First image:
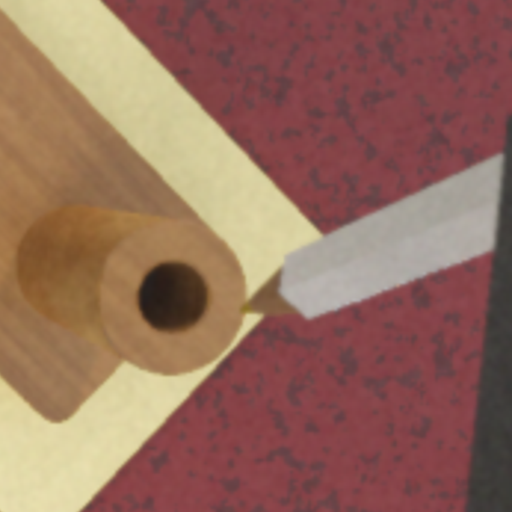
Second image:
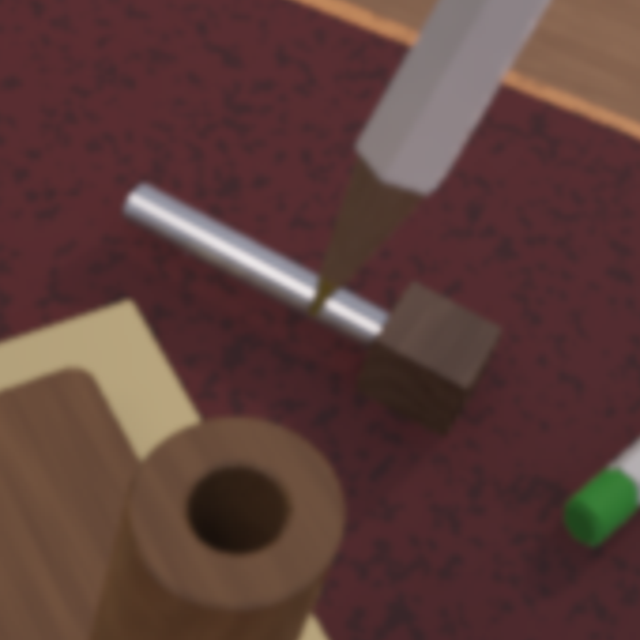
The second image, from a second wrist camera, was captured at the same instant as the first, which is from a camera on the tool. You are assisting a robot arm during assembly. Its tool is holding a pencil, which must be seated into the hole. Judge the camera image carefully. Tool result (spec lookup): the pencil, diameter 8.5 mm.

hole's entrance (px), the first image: (173, 297)
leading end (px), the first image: (242, 310)
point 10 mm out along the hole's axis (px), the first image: (192, 304)
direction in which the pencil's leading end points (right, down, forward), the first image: [-0.43, 0.27, 0.86]
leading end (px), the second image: (312, 312)
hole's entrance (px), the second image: (238, 506)
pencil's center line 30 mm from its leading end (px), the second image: (466, 49)
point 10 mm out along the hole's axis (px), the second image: (257, 449)
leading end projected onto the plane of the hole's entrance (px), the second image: (248, 500)
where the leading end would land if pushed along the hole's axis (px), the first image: (178, 290)

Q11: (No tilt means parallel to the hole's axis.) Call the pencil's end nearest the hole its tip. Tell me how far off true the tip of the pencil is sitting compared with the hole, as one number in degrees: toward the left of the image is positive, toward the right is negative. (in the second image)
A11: 10°

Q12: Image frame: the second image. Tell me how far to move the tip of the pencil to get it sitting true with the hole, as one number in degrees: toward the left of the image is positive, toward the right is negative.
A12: -10°

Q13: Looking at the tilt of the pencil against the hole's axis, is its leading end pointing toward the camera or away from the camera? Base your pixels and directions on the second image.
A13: toward

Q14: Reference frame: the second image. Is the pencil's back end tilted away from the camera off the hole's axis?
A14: yes
